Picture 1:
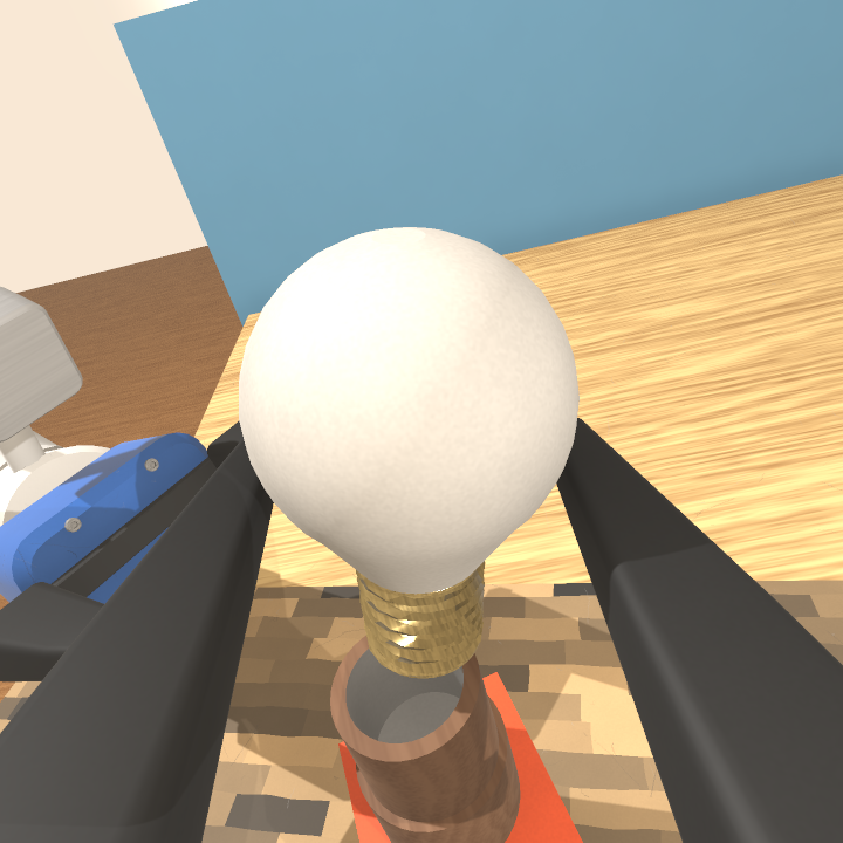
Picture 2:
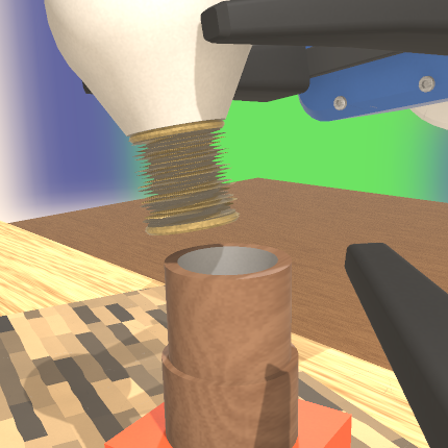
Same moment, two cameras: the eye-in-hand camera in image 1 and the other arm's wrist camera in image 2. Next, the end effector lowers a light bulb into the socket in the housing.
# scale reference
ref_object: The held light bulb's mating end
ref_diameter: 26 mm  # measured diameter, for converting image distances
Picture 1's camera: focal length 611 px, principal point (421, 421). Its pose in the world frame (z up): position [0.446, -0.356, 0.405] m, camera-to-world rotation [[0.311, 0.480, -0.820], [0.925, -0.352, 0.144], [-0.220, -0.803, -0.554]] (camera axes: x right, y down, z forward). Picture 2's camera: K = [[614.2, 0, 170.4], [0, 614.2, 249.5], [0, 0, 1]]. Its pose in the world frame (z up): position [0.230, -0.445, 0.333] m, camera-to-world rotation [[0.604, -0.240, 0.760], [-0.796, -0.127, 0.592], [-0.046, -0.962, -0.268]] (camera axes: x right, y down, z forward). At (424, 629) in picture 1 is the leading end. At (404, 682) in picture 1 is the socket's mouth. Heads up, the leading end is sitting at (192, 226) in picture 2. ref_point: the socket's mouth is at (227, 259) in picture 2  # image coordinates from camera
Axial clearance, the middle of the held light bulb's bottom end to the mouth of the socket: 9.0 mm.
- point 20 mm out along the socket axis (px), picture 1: (380, 626)
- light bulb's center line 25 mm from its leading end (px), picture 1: (419, 545)
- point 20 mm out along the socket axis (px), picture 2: (225, 185)
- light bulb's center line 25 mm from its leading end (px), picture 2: (176, 131)
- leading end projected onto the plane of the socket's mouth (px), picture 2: (193, 259)
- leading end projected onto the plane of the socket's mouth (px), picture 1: (433, 653)

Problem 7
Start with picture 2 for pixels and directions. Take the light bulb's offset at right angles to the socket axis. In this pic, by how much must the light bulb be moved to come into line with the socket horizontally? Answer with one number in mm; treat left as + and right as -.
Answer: -8.9 mm

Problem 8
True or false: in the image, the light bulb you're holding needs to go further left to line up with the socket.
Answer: False

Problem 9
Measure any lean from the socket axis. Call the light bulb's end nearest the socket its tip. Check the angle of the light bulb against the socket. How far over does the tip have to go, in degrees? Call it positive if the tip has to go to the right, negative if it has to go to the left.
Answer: -7°

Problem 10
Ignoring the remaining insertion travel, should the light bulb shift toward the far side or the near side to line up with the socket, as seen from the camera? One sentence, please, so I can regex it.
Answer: It should shift toward the near side.

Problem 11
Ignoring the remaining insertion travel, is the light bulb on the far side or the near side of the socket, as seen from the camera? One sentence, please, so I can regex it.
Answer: It is on the far side.

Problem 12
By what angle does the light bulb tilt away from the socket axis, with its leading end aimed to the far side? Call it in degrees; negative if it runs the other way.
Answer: -7
